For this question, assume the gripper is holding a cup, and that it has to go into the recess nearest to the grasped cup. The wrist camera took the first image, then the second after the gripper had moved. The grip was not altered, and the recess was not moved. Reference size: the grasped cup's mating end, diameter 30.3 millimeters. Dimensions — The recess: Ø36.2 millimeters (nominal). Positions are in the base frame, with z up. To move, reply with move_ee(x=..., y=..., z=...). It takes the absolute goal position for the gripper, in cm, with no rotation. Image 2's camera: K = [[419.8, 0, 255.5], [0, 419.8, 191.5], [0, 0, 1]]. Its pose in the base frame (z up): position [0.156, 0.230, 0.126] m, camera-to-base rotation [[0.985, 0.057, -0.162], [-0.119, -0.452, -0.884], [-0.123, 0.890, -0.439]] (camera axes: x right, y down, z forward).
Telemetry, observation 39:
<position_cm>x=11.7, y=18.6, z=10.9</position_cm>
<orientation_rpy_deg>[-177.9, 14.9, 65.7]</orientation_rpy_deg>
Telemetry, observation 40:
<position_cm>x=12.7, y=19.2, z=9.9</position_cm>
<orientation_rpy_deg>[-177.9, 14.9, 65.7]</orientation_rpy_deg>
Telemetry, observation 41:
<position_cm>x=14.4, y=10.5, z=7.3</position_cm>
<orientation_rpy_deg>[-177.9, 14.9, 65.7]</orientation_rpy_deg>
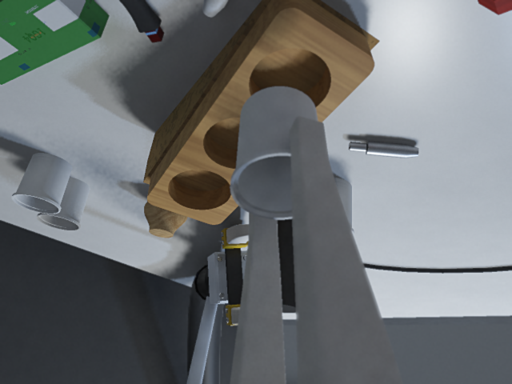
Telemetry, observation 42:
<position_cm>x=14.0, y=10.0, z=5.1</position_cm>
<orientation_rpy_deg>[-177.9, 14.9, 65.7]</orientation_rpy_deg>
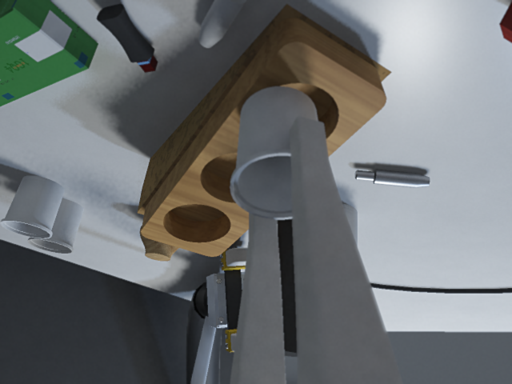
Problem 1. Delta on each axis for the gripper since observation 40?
x=1.3, y=-9.2, z=-4.8
